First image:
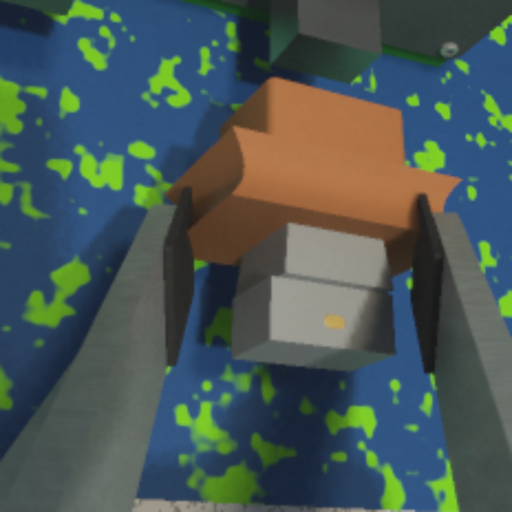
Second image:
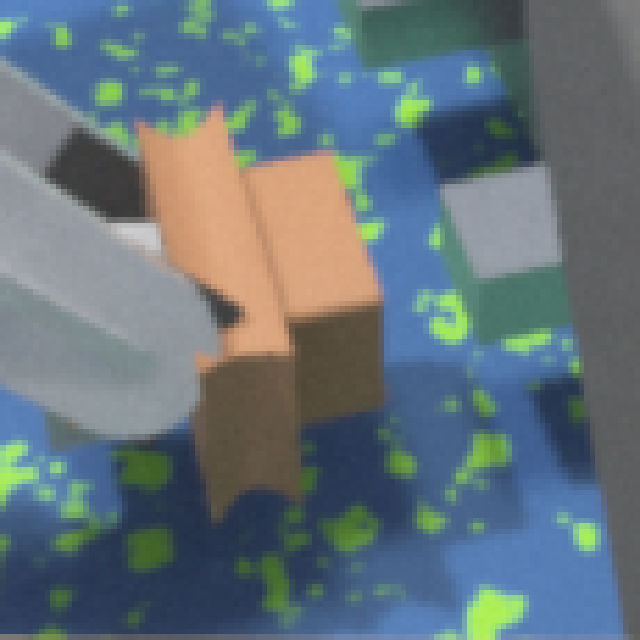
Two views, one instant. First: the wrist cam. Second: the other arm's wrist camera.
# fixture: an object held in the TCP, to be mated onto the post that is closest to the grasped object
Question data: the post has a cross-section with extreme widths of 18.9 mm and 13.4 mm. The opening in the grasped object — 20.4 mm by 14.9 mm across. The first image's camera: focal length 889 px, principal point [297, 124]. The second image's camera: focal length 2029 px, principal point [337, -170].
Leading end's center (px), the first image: [309, 119]
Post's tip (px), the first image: [325, 59]
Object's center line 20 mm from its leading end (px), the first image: [311, 213]
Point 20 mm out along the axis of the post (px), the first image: [328, 147]
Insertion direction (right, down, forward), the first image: [-0.01, -0.89, 0.46]
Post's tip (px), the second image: [458, 265]
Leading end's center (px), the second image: [357, 276]
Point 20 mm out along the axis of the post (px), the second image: [322, 295]
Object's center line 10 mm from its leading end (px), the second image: [289, 291]
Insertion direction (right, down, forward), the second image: [0.97, -0.17, 0.19]
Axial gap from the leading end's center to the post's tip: 1.4 cm
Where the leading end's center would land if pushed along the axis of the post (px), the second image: [451, 256]
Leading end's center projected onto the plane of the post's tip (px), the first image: [308, 59]

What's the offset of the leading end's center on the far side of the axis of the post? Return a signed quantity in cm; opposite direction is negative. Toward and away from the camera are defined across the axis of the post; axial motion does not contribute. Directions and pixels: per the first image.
0.0

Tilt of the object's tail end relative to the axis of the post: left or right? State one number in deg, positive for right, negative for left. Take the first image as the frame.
0

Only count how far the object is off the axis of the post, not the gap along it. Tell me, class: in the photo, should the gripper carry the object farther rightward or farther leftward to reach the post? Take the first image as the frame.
It should carry it farther rightward.

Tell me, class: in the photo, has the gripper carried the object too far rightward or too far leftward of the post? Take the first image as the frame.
It has carried it too far leftward.

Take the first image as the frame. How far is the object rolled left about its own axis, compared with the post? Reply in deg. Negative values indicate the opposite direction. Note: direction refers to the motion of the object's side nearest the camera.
-2

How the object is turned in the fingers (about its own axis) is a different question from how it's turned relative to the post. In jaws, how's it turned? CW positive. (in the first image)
+28°

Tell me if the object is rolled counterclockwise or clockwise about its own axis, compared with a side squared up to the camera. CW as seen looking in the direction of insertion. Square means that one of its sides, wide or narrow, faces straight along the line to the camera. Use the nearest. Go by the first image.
Clockwise
